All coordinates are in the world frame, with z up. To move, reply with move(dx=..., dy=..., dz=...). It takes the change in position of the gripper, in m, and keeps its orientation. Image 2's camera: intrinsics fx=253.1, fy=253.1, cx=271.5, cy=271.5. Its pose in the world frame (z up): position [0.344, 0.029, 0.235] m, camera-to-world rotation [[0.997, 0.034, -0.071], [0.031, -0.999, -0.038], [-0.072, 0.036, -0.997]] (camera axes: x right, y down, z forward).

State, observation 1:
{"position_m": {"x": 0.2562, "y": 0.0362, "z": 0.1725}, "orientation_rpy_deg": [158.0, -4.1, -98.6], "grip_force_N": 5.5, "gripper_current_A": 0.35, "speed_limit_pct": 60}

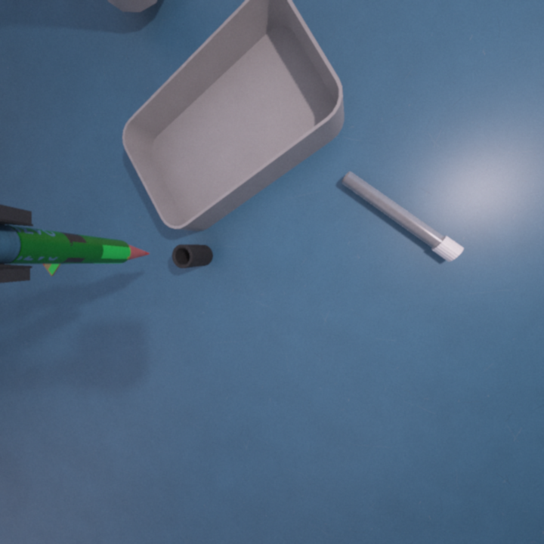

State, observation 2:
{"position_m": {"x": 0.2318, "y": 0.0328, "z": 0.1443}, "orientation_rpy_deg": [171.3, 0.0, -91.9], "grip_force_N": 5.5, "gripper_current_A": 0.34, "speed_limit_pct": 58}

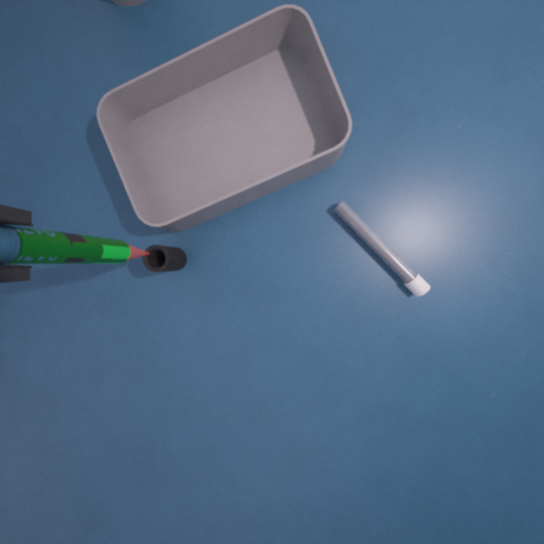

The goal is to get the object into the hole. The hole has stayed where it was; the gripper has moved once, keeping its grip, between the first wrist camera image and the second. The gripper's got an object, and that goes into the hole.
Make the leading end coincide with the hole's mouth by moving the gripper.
move(dx=0.0026, dy=-0.0036, dz=-0.0058)
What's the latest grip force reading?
5.5 N
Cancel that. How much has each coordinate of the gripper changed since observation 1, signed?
{"x": -0.0244, "y": -0.0034, "z": -0.0282}
